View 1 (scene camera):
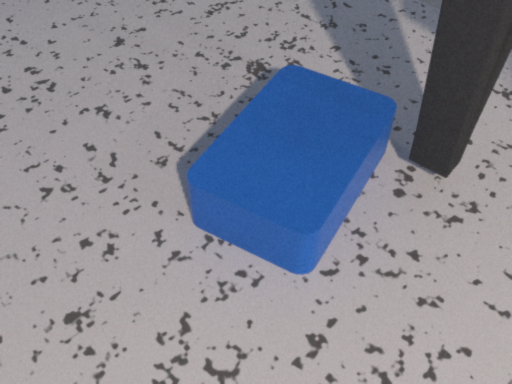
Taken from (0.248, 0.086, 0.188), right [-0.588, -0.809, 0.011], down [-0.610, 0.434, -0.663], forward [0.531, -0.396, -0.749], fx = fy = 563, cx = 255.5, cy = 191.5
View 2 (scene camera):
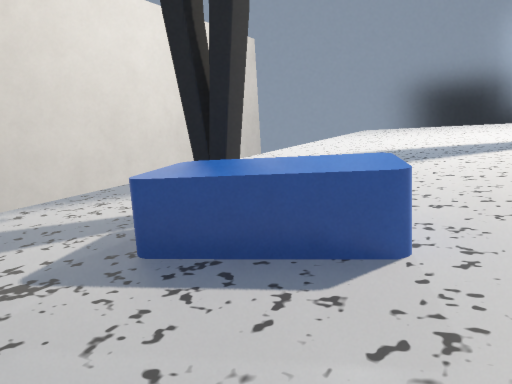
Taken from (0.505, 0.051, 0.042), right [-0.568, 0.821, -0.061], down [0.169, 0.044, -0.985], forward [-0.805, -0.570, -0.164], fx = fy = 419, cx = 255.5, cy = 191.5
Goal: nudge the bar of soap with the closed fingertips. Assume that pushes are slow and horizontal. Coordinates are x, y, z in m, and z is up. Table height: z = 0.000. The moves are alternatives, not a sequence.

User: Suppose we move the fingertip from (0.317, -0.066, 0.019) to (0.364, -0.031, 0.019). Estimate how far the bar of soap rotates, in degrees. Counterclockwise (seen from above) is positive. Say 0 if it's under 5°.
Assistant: -11

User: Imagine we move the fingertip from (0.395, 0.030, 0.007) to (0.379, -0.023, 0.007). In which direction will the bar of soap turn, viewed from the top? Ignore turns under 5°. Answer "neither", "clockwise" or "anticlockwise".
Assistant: anticlockwise

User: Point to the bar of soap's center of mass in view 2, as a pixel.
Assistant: (274, 199)
